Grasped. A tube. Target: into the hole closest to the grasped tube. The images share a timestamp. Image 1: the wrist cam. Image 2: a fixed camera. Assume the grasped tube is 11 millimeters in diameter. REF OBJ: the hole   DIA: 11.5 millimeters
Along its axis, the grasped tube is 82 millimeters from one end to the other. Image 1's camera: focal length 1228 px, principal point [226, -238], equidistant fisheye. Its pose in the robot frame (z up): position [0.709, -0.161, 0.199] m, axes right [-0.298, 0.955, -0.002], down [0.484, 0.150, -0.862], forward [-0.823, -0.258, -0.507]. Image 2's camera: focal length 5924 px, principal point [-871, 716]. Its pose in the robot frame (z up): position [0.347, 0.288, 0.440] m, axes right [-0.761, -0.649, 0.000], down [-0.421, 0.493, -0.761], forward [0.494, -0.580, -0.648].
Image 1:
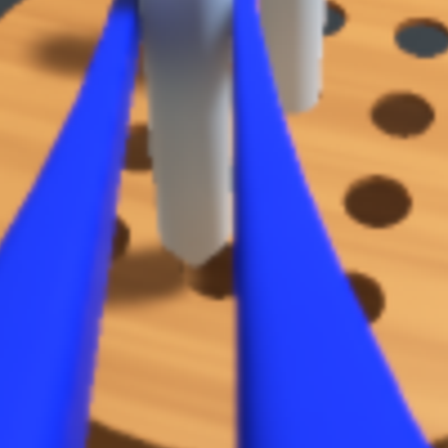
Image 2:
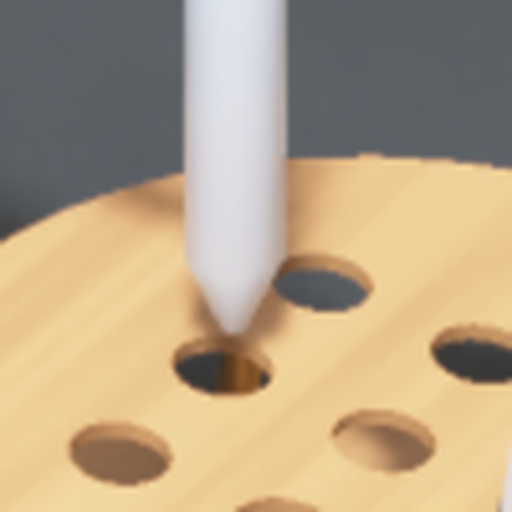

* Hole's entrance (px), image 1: [218, 269]
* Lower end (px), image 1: [195, 259]
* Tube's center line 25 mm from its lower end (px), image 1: [191, 171]
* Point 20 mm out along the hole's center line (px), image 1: [217, 190]
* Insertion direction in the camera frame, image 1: [0.00, 0.86, 0.51]
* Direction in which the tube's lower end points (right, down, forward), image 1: [0.00, 0.80, 0.61]
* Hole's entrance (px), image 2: [223, 366]
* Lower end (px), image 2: [233, 327]
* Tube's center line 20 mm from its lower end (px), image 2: [234, 177]
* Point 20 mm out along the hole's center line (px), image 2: [244, 221]
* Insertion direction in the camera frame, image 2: [0.00, 0.76, 0.65]
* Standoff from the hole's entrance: 3 mm
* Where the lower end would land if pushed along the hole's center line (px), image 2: [230, 349]
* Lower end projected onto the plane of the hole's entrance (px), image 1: [195, 270]
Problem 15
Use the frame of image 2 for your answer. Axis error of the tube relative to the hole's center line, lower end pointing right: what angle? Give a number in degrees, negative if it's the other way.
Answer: 6.7
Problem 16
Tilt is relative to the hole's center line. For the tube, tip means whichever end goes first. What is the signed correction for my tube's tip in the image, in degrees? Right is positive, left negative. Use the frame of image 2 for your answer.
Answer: -6.7°
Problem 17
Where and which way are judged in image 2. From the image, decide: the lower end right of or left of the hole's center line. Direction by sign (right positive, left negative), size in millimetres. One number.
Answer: 1
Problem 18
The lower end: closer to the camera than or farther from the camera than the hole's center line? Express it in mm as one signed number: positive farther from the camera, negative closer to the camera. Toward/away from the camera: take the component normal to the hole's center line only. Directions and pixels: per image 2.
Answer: 4
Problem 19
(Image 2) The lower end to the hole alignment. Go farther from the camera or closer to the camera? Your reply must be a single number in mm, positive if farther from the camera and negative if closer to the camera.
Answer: -4
